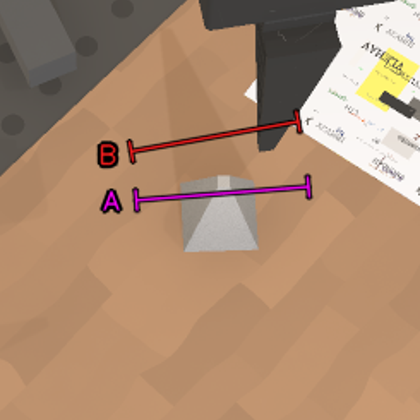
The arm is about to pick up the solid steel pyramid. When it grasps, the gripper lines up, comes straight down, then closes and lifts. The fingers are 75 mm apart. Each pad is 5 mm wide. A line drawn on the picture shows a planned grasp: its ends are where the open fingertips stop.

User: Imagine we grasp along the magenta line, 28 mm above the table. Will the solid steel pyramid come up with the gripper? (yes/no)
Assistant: yes
